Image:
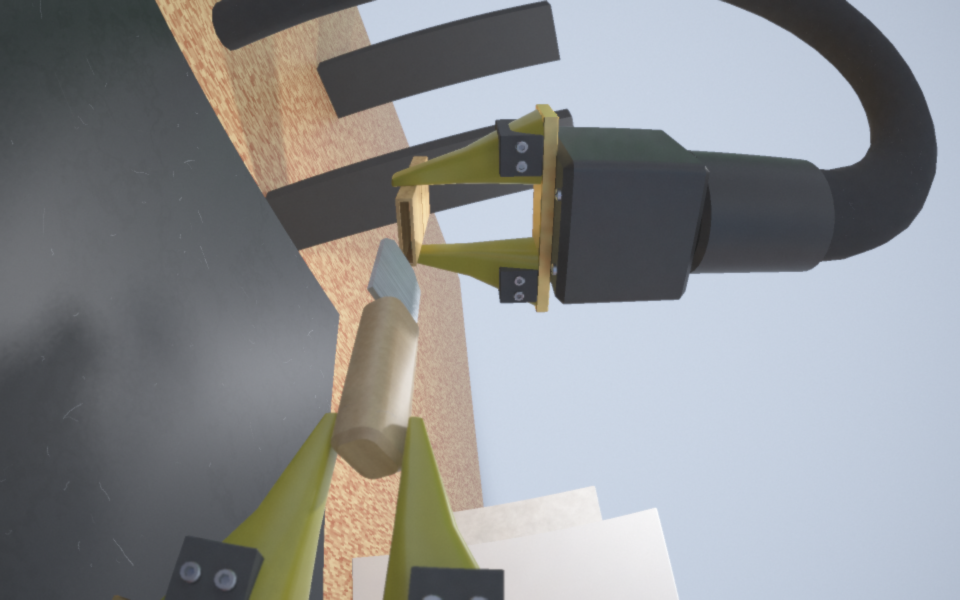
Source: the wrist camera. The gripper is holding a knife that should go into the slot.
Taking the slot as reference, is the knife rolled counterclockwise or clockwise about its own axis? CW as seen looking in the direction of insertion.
counterclockwise

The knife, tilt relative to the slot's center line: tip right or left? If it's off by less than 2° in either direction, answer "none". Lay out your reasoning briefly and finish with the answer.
Tip at [403, 256]
50 mm back along its center line: [388, 334]
If it were straight, that would be at [380, 335]
The difference has a component of 7.7 px right
At about 3.19 px/mm, that's 7.7 / 3.19 = 2.4 mm
Its back end leans asin(2.4 / 50) = 3° that way, so its tip points left
Final answer: left

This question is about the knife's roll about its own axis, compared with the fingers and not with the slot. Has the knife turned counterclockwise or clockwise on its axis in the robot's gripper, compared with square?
counterclockwise

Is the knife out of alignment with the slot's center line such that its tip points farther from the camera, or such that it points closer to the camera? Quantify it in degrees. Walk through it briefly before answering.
If it were straight, the knife would be seen about 31° from end-on
It's seen about 30° from end-on
Its back end leans 31 - 30 = 1° closer to the camera, so its tip points farther from the camera
Final answer: farther, 1°

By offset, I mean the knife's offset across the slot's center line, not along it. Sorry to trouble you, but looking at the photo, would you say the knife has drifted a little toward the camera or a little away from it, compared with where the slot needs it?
away

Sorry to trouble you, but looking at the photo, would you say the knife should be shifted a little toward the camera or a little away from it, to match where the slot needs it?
toward

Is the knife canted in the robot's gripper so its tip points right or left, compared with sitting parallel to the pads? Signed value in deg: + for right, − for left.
-3
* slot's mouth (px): [406, 233]
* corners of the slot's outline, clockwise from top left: [399, 202], [408, 201], [412, 263], [404, 263]
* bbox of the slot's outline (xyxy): [399, 201, 412, 263]
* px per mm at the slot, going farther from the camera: 2.2
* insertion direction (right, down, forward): [0.01, -0.58, 0.82]
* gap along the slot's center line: 11.8 mm
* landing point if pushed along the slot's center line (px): [407, 242]
